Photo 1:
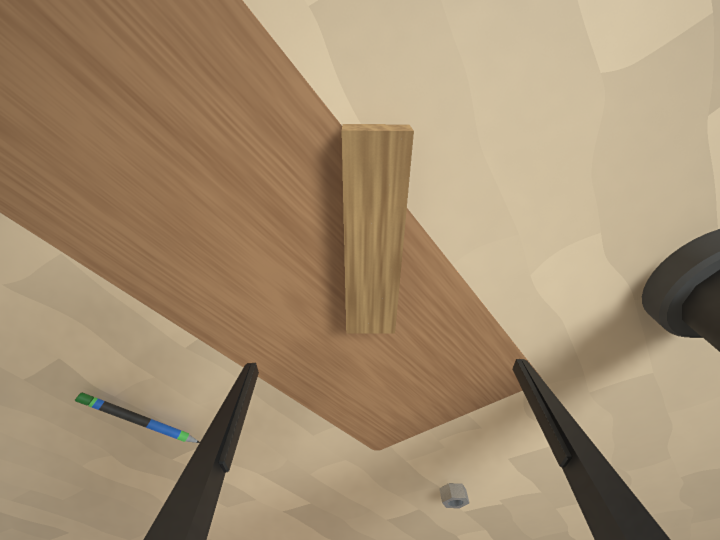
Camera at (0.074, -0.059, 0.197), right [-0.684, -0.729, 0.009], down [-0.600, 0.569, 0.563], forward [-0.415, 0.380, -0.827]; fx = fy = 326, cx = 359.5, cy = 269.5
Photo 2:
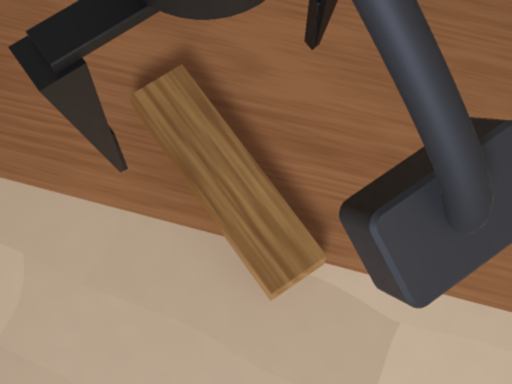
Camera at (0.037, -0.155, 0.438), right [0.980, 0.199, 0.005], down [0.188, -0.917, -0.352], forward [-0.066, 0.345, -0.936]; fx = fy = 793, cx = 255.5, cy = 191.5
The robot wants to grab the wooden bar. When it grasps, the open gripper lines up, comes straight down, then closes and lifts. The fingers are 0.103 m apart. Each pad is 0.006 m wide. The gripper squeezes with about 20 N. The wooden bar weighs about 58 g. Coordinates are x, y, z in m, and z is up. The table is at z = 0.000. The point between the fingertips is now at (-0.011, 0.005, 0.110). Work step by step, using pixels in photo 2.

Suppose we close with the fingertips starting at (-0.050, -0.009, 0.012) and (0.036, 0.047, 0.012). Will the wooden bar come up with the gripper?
Open fingertips: (153, 191) and (318, 131)
Their height above the table: 0.012 m
Way in: clear.
The fingers overlap it by 0.006 m from their tips.
Width at the pads: 0.038 m
Once gripped, the pads press on it about 10° from head-on.
Weight: about 58 g
Center of mass: (224, 178), 0.006 m horizontally from the middle of where it's gripped
The pads can hold that.
Answer: Yes.
